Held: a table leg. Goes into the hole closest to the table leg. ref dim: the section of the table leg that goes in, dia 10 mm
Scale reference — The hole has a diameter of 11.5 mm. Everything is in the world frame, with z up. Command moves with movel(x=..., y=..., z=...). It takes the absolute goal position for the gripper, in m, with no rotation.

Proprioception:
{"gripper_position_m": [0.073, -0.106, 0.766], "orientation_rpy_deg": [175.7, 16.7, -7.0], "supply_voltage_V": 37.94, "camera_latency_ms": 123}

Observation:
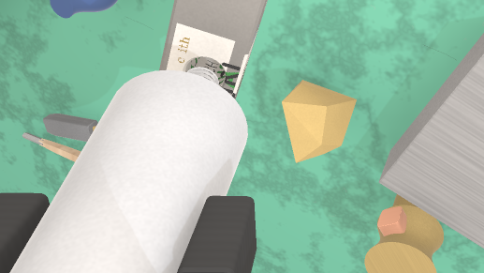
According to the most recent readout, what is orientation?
[175.7, 16.7, -7.0]

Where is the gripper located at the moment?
[0.073, -0.106, 0.766]
